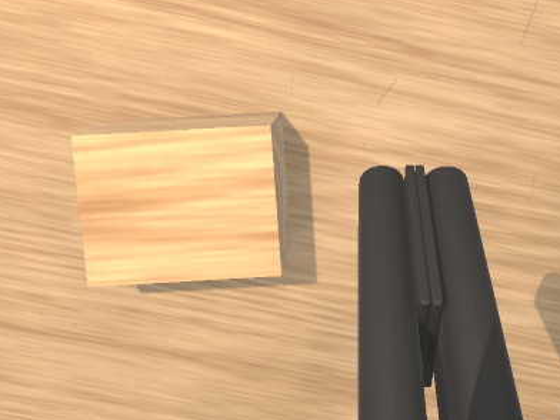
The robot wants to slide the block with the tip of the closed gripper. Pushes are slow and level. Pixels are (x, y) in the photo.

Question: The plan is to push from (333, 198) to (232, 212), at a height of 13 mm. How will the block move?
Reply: It slides, and turns clockwise by about 10° (seen from above).
